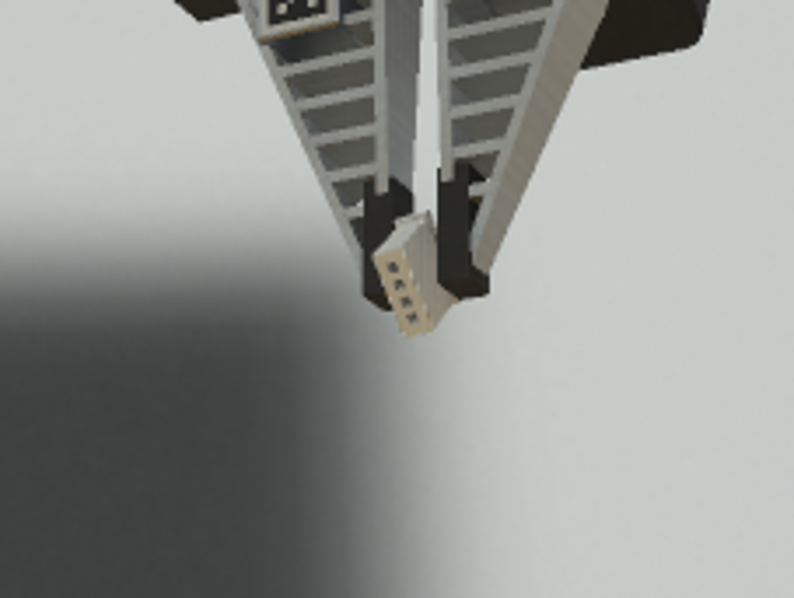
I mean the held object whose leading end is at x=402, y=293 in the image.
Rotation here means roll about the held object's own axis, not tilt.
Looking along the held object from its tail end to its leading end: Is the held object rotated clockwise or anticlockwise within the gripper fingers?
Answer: Clockwise
